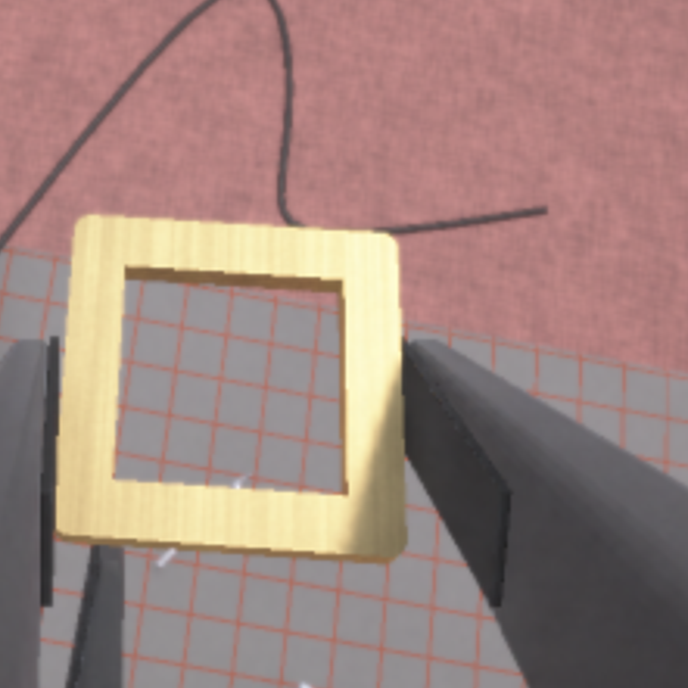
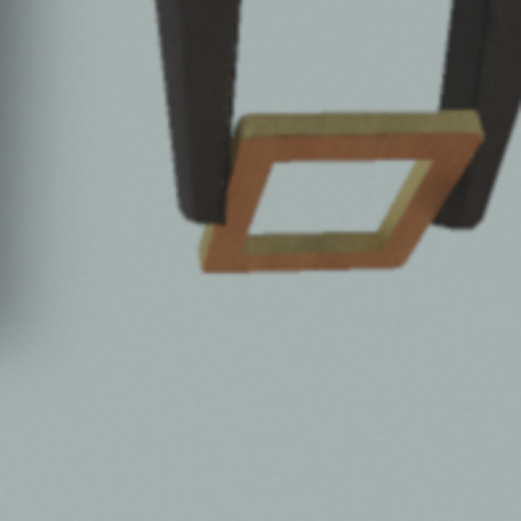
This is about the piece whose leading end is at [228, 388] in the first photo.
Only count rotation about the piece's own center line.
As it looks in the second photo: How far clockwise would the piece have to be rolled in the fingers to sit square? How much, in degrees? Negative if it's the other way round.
4

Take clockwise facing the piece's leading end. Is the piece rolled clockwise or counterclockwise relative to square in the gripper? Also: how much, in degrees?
4° counterclockwise

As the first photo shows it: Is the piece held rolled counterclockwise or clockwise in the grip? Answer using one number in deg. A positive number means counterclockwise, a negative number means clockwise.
-4

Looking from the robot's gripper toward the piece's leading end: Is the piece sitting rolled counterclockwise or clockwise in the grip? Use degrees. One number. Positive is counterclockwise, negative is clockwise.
-4
